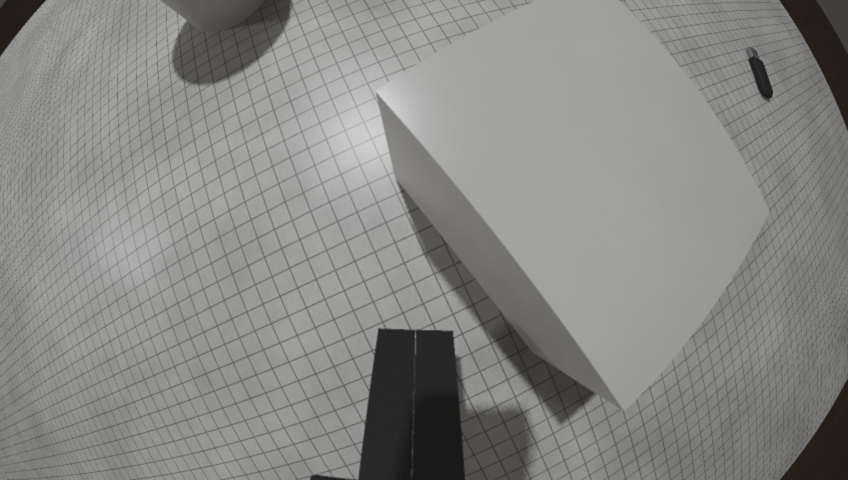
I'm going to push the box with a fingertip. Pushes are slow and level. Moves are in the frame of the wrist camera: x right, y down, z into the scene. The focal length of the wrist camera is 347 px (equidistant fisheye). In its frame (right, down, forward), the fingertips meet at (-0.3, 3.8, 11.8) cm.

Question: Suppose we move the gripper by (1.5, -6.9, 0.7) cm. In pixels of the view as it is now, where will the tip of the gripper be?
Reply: (457, 156)

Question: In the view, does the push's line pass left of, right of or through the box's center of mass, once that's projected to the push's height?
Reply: Left of it

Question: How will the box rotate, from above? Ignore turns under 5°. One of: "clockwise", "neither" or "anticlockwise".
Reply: clockwise

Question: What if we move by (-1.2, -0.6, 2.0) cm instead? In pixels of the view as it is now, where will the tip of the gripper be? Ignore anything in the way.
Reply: (387, 318)

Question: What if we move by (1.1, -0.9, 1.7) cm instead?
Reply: (443, 314)

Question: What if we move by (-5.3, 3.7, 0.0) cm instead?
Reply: (283, 425)

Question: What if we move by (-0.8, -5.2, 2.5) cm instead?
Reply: (397, 206)

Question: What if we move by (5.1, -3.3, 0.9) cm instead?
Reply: (549, 253)
